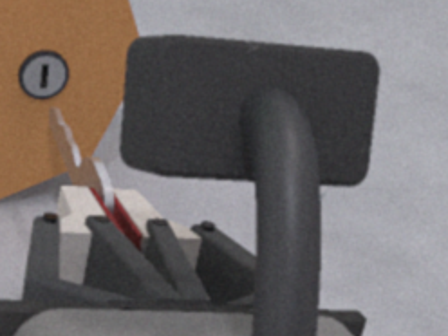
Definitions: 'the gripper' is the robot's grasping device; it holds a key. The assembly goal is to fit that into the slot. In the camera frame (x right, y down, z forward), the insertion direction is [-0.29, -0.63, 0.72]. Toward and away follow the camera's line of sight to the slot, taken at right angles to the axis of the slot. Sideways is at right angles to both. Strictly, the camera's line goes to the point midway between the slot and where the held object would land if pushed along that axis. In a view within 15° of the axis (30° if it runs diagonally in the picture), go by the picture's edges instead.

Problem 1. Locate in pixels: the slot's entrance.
(44, 76)
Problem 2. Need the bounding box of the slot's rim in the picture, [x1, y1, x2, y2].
[39, 63, 49, 88]
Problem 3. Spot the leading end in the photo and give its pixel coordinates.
(52, 109)
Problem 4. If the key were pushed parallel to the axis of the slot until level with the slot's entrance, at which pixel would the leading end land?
(49, 103)
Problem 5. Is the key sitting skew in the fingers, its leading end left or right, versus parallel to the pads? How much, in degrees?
left, 5.0 degrees
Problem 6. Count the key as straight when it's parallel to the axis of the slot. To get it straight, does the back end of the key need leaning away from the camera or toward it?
Toward the camera
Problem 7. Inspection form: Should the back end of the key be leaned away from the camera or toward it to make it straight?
The back end should be leaned 9.7° toward the camera.
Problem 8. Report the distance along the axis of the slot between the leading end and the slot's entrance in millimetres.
4.4 mm
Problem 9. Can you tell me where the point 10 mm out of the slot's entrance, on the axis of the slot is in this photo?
(52, 90)
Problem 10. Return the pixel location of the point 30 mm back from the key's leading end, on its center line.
(76, 169)
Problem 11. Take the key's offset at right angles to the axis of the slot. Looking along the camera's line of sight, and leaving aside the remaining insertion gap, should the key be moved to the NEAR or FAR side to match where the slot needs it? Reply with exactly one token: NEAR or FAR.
NEAR
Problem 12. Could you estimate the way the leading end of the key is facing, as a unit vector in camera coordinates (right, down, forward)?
[-0.29, -0.75, 0.59]
